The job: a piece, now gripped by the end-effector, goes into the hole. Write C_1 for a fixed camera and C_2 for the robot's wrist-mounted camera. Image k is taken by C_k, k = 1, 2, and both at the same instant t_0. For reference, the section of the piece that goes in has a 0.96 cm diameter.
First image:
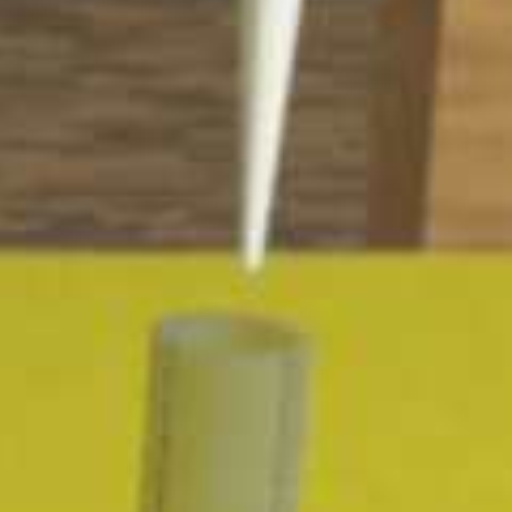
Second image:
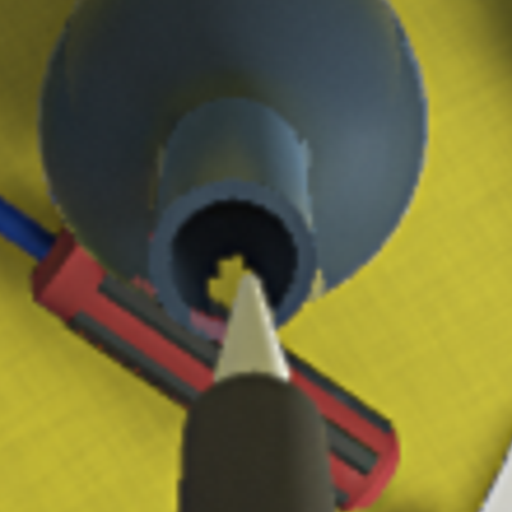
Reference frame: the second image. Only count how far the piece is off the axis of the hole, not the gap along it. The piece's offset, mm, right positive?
2 mm
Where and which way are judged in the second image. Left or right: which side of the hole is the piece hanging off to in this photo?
right
